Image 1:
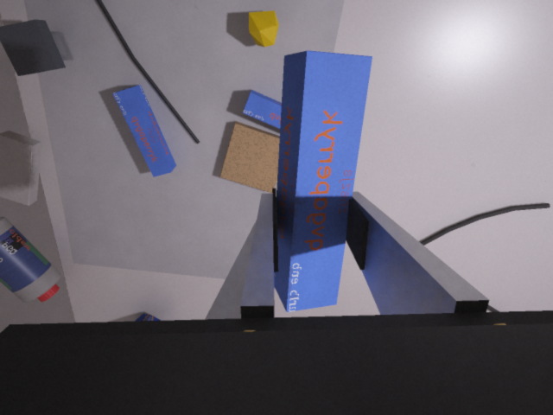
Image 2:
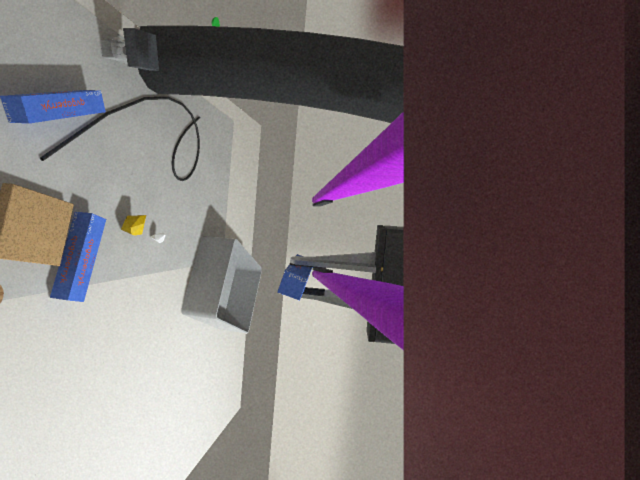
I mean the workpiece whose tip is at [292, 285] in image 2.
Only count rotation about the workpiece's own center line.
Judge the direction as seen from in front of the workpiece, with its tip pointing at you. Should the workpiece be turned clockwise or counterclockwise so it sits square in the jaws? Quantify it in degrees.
15 deg counterclockwise
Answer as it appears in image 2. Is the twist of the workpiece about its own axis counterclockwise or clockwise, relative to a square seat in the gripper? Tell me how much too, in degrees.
15 deg clockwise
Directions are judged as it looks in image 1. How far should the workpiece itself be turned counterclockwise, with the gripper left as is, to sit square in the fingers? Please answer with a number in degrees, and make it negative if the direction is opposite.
-15
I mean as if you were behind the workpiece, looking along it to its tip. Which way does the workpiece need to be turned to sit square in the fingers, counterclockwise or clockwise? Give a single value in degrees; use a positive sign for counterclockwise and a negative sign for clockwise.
-15
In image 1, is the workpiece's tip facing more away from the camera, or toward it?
Away
